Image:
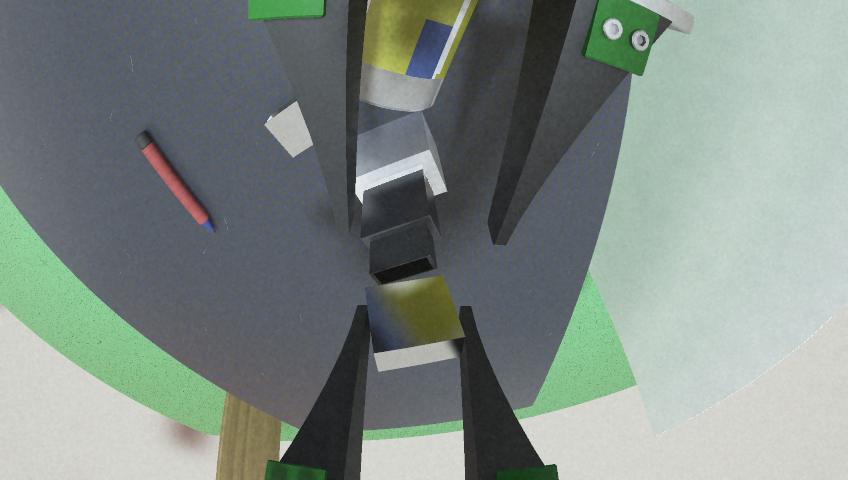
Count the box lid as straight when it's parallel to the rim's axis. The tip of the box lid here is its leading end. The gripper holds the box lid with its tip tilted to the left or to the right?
The tip is tilted to the left.
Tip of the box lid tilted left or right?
Left
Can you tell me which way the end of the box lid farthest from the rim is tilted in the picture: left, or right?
Right
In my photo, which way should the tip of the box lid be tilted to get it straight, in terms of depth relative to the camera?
Toward the camera
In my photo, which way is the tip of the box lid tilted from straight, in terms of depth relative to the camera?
Away from the camera
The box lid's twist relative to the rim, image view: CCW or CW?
CW
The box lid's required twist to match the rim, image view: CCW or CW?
CCW
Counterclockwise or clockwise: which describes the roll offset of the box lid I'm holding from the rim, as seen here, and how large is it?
Clockwise, 21°.
